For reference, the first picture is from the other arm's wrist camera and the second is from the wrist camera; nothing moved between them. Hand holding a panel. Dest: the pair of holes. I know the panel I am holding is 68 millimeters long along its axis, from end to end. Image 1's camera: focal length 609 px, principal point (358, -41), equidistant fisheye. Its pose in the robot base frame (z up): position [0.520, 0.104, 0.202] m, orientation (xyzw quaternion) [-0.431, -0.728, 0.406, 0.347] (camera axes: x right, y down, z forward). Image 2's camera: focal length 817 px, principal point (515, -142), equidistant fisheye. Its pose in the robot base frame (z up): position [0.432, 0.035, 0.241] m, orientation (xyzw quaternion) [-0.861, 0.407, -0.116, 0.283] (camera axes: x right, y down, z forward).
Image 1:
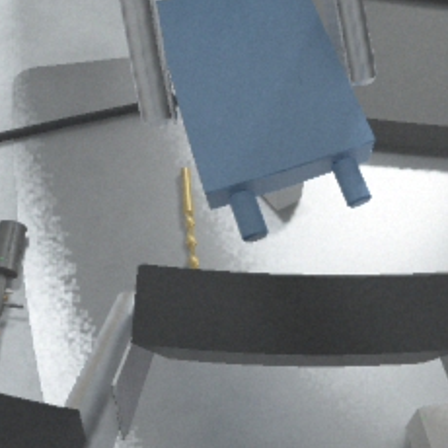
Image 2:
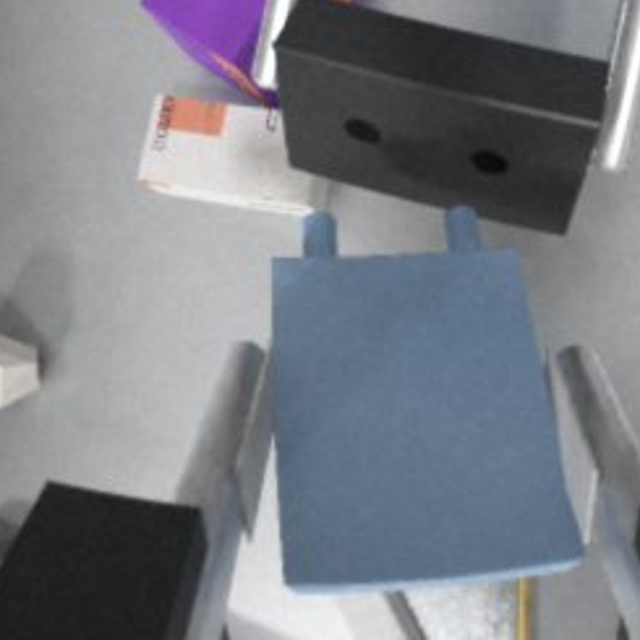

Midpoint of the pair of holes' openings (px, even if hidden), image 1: (299, 290)
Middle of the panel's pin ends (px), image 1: (309, 221)
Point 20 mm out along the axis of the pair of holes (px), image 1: (299, 206)
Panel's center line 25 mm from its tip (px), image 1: (273, 128)
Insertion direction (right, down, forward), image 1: [0.03, 0.75, -0.66]
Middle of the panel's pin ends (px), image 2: (389, 216)
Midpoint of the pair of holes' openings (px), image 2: (424, 148)
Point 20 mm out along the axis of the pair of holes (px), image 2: (395, 232)
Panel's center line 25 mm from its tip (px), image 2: (401, 339)
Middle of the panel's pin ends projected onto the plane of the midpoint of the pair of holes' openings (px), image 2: (413, 148)
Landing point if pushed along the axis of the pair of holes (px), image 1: (309, 291)
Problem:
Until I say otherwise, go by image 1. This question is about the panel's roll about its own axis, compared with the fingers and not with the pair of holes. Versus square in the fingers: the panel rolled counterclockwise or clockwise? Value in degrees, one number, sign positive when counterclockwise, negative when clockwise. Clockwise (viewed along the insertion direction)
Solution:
0
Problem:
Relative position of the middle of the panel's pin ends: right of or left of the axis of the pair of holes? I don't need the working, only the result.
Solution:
Right
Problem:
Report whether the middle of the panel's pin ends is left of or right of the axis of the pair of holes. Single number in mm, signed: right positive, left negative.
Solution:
2.2
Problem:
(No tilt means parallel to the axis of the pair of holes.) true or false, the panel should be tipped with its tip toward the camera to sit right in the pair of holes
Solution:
true
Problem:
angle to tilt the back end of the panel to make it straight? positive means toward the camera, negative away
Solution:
-2°
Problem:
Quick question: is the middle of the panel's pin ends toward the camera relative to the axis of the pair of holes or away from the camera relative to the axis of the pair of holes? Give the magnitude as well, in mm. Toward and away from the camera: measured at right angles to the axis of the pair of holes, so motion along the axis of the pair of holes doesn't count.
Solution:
1.1 mm away
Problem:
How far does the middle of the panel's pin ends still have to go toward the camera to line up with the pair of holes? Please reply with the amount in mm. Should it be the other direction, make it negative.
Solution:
1.1
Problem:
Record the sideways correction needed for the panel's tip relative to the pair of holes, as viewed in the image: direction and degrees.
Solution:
Left, 21°
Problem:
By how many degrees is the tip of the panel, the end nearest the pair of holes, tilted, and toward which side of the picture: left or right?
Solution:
21° to the right
